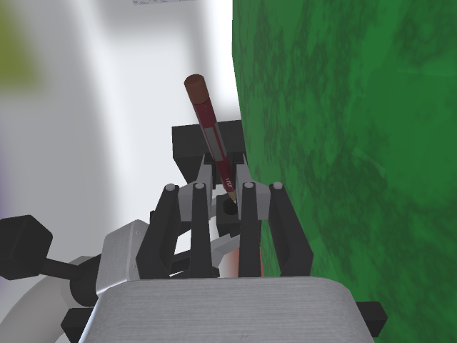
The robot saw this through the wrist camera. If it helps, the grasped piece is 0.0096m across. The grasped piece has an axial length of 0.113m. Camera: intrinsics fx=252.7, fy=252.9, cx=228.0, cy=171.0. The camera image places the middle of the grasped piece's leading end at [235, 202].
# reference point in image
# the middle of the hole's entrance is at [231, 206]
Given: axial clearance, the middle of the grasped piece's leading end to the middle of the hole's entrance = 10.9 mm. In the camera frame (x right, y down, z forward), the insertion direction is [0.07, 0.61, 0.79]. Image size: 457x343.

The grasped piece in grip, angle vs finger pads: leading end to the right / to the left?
Right

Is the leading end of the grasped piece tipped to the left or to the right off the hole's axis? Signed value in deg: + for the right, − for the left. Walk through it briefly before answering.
Leading end at [235, 202]
50 mm back along its center line: [222, 164]
If it were straight, that would be at [231, 163]
The difference has a component of 9.2 px to the left
At about 1.55 px/mm, that's 9.2 / 1.55 = 5.9 mm
Its tail end leans asin(5.9 / 50) = 7° that way, so its leading end points to the right
Answer: +7

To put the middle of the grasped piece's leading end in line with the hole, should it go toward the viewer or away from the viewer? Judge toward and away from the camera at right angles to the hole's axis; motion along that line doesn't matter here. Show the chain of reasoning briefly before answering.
Leading end at [235, 202], hole at [231, 206]
Gap along the axis ≈ 10.9 mm
Pushed straight in, it lands at [236, 209]
Its miss has a component of 3.8 px toward the viewer
Scale that way ≈ 1.05 px/mm
Offset = 3.8 / 1.05 = 3.6 mm
Answer: Away
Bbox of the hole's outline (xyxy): [222, 197, 241, 215]
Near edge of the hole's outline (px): [232, 215]
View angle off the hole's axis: 30°
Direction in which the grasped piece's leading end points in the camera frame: [0.19, 0.60, 0.78]
